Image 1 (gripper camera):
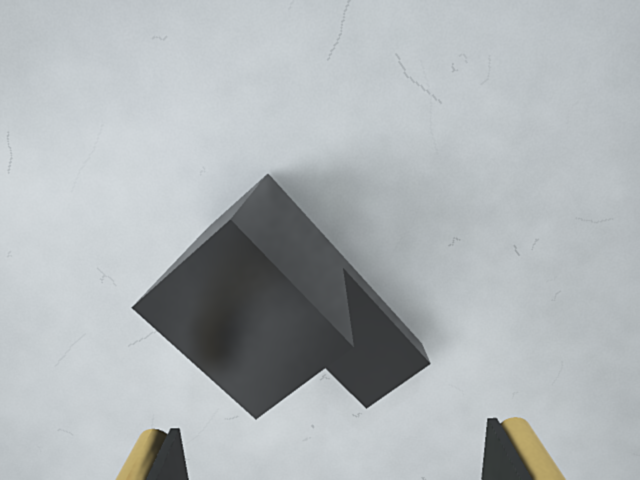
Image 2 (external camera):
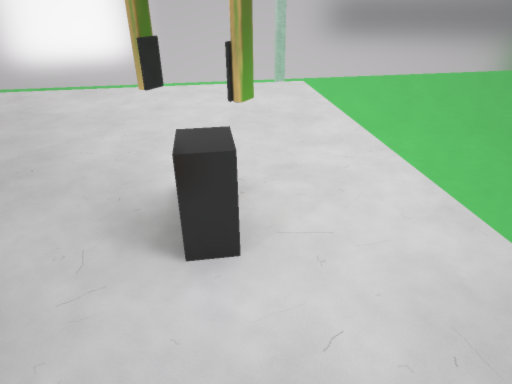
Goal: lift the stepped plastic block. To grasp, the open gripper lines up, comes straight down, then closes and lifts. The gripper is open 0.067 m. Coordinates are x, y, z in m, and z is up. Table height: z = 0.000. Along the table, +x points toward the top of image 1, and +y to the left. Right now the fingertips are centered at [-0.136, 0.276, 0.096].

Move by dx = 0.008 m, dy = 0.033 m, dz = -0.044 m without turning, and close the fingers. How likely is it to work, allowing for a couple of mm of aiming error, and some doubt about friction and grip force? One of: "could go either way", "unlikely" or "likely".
unlikely

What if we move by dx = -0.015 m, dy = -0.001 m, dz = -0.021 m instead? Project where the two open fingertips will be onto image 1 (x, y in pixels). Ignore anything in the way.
[218, 438] and [453, 430]
